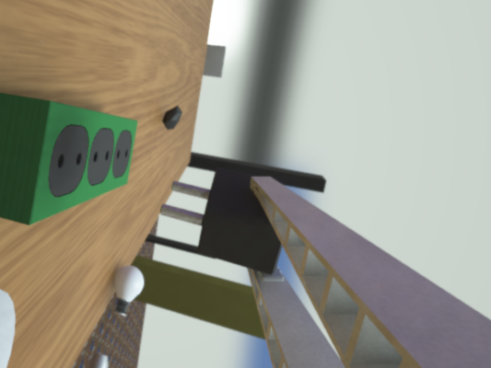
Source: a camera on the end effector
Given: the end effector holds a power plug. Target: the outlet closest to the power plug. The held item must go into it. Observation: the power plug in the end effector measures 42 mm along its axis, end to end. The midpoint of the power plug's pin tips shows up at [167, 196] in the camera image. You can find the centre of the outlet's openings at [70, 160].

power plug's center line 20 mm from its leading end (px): [217, 209]
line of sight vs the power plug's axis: 82°
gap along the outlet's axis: 44.0 mm
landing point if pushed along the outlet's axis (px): [68, 174]
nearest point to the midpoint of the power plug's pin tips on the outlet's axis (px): [169, 180]
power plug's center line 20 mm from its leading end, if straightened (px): [217, 207]
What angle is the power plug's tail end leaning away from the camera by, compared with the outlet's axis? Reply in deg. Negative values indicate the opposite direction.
0
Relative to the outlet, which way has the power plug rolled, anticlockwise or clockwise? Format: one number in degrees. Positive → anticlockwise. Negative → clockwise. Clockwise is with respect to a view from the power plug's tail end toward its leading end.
22
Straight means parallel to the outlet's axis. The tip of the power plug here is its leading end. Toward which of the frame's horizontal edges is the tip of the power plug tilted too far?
Toward the top edge
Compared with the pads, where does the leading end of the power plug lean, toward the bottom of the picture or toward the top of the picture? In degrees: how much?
4° up
